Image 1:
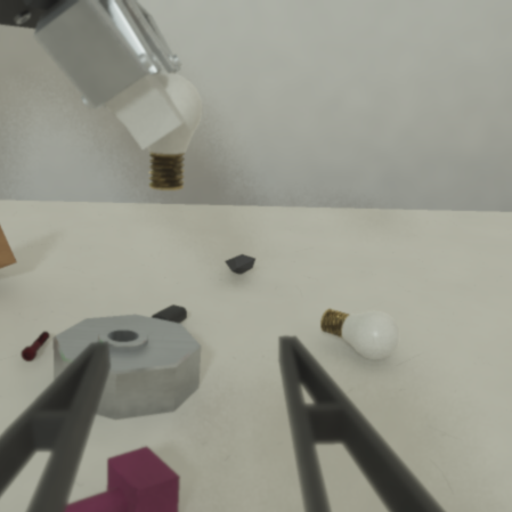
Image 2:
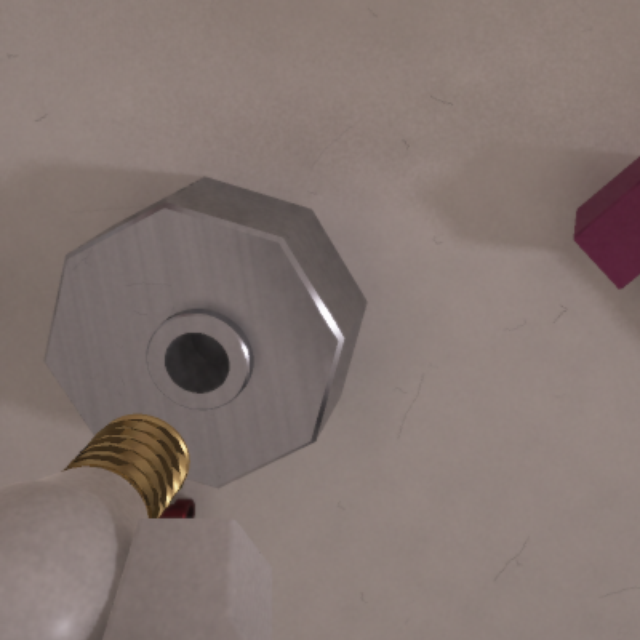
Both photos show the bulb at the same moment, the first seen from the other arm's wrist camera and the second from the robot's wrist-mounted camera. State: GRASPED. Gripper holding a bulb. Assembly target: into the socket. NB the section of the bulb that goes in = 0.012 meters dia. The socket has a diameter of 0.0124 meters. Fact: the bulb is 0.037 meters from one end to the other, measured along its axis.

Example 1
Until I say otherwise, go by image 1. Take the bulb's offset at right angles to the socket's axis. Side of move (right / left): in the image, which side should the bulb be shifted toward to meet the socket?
Left
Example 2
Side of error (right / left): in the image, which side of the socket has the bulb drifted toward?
Right
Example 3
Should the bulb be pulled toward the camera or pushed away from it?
pushed
